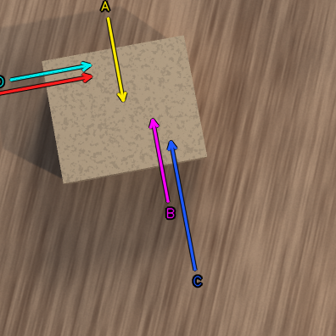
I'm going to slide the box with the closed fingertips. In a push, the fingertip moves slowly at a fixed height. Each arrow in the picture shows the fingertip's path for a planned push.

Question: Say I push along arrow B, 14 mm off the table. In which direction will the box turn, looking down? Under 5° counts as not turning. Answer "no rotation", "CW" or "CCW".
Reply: CCW
